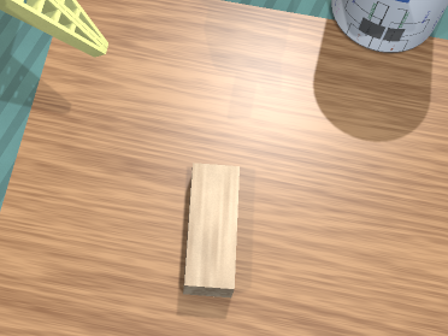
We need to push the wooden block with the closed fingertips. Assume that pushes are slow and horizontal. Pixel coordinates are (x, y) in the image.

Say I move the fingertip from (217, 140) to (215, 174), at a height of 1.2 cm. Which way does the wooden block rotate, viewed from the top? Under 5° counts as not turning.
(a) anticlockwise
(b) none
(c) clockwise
b
